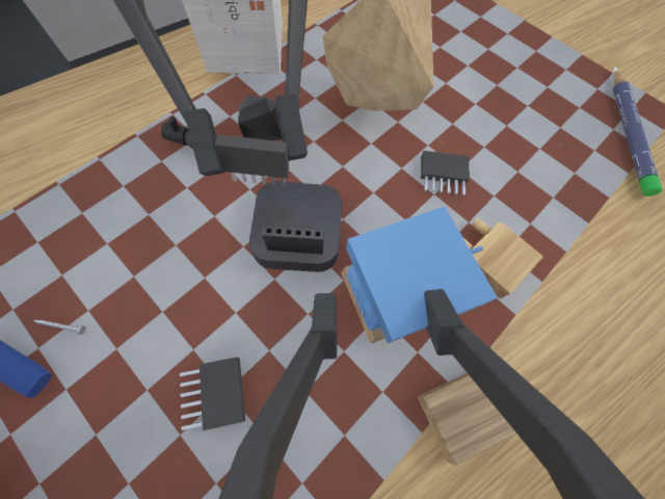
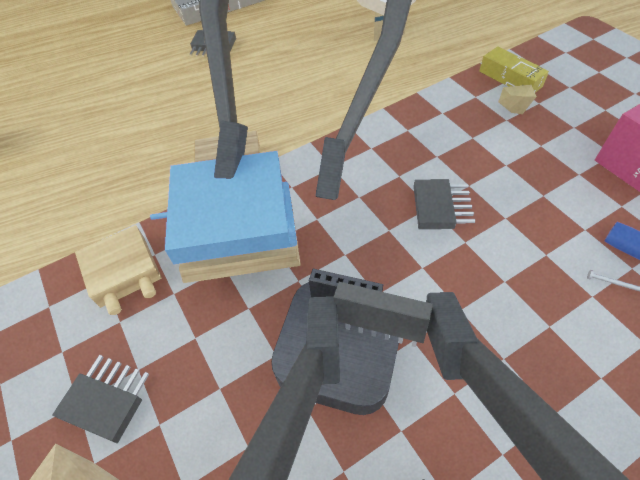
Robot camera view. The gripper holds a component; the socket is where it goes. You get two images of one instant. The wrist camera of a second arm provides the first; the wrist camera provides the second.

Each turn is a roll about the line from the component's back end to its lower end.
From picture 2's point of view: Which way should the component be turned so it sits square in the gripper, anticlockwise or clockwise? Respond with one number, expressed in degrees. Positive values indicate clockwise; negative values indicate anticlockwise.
-18.9
